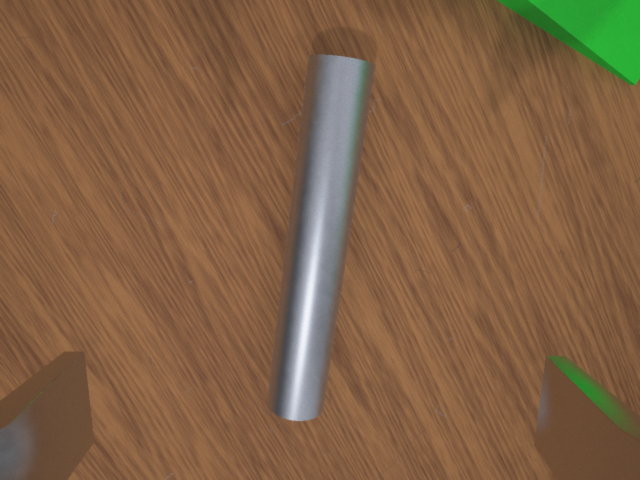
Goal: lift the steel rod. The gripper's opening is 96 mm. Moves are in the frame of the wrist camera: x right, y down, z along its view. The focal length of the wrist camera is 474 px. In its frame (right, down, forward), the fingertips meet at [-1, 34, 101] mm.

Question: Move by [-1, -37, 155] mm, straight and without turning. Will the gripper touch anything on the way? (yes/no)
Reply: yes

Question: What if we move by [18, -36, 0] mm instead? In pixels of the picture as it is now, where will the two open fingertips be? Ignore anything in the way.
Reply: [175, 226] and [625, 231]

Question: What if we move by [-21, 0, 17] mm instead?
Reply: [38, 375] and [424, 378]

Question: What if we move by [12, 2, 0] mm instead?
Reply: [145, 405] and [595, 409]
